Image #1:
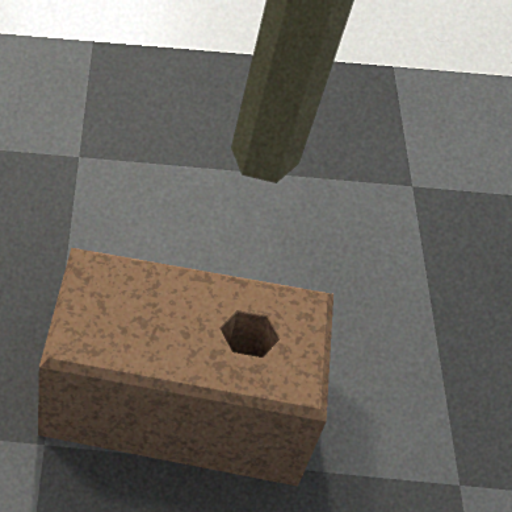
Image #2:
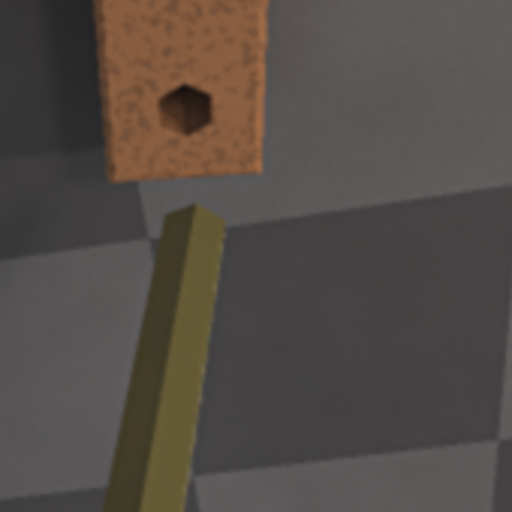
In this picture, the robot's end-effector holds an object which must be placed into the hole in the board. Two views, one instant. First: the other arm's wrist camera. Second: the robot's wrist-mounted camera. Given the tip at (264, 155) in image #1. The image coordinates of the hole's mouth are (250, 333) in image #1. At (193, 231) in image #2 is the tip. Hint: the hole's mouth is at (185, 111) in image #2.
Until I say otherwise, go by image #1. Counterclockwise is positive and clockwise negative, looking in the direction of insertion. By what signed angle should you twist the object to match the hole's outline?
+5°

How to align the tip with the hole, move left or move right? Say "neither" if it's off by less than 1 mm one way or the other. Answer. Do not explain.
Right

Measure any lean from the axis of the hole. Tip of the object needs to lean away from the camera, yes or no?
No

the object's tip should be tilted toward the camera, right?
yes
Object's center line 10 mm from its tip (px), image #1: (282, 93)
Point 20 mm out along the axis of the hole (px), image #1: (280, 231)
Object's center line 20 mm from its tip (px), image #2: (171, 357)
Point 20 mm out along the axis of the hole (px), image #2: (193, 199)
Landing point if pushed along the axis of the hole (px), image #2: (180, 84)
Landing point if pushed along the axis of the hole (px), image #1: (220, 331)

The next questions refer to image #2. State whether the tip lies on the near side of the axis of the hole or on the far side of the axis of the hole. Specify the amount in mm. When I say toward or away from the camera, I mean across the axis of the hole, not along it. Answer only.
Near side, 3.9 mm

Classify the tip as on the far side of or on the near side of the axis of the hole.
Near side

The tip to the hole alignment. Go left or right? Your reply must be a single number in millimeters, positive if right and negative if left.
0.3
